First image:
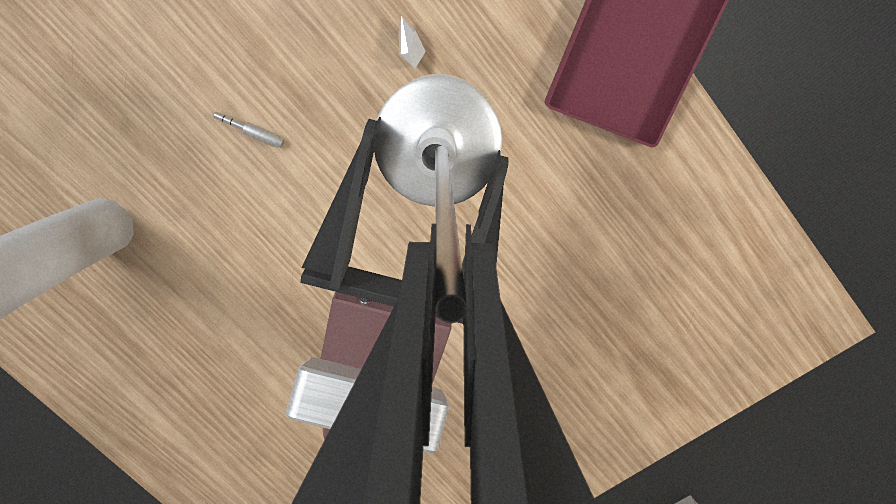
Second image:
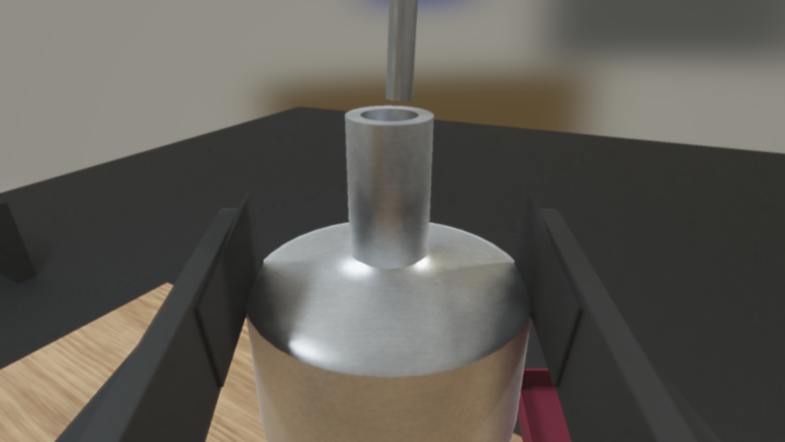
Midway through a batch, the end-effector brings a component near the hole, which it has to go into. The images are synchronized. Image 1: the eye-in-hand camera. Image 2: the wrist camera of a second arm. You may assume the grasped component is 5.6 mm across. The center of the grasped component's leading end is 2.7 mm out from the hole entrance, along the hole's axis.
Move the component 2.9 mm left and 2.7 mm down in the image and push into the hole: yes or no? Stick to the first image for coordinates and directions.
Yes. It's already straight, so go ahead.
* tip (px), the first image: (441, 152)
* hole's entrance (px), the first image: (435, 157)
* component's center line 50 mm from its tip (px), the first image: (442, 176)
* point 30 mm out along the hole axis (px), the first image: (432, 170)
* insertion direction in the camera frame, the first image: [0.01, -0.34, 0.94]
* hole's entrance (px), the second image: (389, 114)
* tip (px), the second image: (399, 98)
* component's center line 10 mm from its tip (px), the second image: (401, 47)
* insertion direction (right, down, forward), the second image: [0.00, 0.91, 0.41]
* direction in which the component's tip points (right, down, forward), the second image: [-0.04, 0.91, 0.41]
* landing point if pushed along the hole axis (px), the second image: (399, 111)
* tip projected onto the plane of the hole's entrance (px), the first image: (441, 151)
